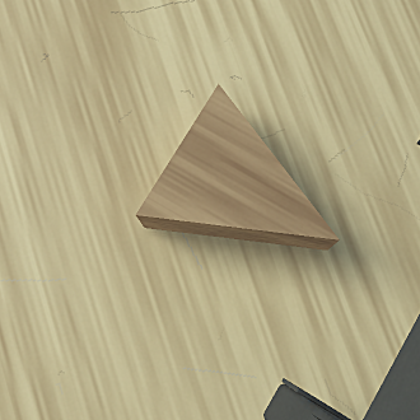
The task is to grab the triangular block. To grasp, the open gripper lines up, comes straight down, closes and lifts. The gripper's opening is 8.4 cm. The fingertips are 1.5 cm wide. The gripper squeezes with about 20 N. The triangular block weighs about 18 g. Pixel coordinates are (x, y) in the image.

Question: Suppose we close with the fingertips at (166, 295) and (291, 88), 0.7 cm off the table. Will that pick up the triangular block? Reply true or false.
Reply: true
